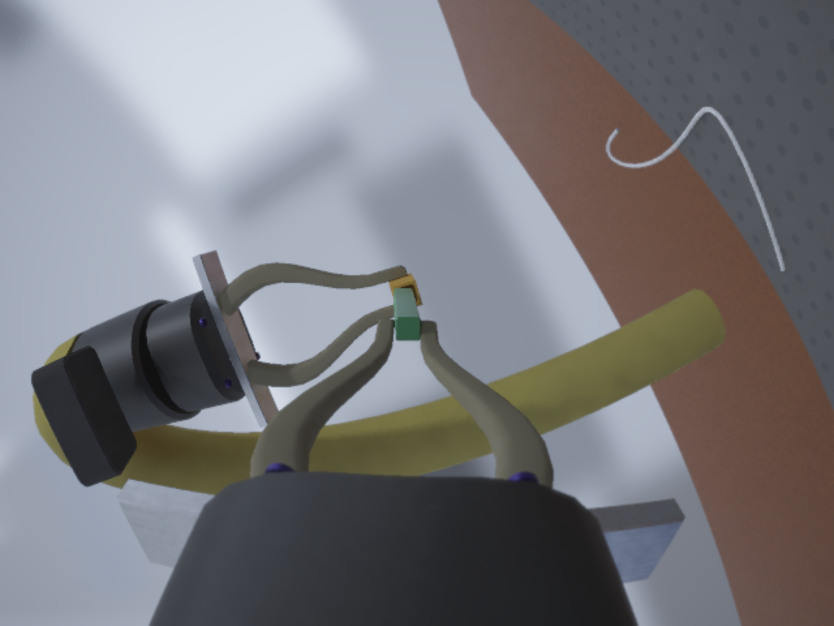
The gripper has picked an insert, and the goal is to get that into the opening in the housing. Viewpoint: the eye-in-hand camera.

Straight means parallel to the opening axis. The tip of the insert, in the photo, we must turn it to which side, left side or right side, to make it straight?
left
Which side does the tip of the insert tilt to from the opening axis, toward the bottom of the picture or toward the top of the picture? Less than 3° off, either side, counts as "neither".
neither
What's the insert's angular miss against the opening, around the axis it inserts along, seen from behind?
17 degrees clockwise
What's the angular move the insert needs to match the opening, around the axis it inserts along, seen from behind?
17 degrees counterclockwise
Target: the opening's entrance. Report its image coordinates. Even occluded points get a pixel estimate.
(406, 296)
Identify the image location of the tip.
(403, 297)
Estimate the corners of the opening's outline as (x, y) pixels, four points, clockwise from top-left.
(393, 289), (413, 283), (419, 302), (399, 309)
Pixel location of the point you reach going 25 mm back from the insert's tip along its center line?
(405, 311)
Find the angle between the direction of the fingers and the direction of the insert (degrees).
9
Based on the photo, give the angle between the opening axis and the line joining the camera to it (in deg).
11
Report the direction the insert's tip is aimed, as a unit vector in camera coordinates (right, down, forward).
[-0.05, -0.26, 0.96]
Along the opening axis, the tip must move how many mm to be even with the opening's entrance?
Can't tell exactly from nearly end-on: about 0 to 20 mm. A side view would help.
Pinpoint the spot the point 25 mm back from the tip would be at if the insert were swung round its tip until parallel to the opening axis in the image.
(407, 309)
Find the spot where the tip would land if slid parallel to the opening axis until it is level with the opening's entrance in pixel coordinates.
(402, 296)
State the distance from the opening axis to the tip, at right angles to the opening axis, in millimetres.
1.7
